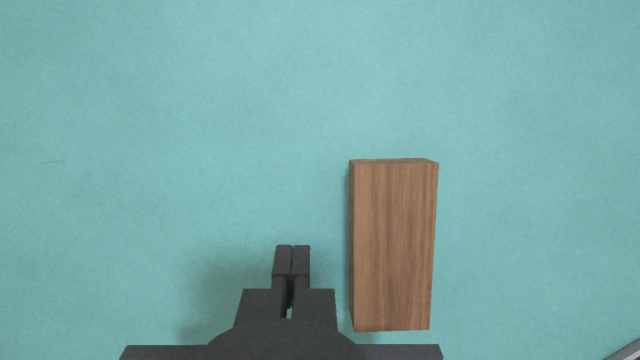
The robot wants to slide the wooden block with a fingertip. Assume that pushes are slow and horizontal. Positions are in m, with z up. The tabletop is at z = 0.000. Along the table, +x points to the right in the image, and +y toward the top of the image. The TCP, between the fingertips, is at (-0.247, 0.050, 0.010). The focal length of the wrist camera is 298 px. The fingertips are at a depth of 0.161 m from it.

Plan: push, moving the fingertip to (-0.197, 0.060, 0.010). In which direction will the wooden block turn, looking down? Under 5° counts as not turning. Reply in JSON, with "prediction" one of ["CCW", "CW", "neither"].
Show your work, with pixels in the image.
The push goes from (293, 261) to (386, 244).
In the image, it goes mostly right.
The center of mass is at (389, 244).
The push's line passes through the center of mass.
Pushing right, through the center of mass, slides it with almost no turn.
Answer: {"prediction": "neither"}
